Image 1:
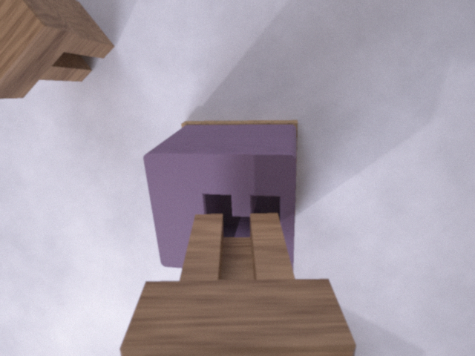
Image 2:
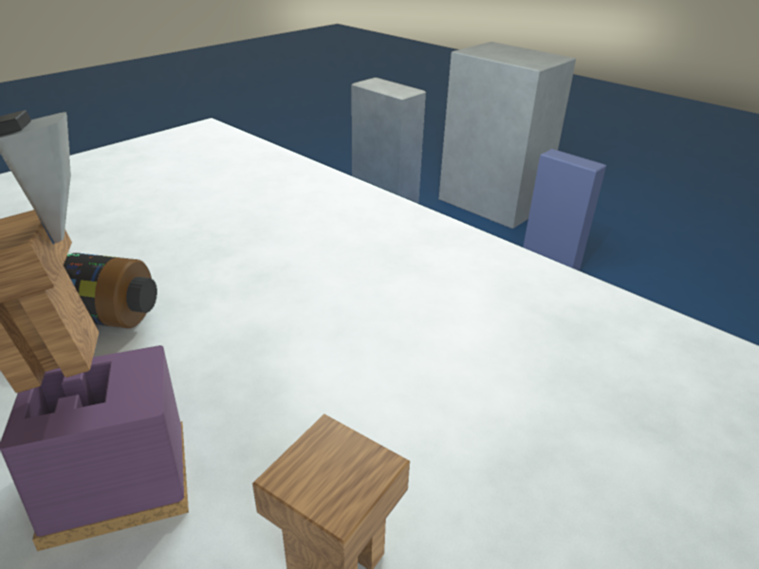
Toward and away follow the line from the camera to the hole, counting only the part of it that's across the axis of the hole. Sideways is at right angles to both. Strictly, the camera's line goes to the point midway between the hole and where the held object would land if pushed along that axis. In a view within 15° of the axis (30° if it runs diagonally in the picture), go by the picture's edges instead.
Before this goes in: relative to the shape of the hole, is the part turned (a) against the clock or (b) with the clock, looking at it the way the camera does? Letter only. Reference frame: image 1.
b
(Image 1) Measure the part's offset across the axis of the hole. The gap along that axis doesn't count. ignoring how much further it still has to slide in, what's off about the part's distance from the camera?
it's too close
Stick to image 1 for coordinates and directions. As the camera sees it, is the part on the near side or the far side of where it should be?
the near side
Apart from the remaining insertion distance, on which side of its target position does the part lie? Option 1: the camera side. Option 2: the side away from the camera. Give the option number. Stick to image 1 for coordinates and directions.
1
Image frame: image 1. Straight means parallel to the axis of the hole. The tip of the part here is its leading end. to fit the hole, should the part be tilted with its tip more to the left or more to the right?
right
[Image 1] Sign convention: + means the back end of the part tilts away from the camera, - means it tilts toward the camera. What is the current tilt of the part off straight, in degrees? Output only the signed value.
-3
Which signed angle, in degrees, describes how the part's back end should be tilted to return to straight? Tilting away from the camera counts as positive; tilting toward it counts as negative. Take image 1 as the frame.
+3°
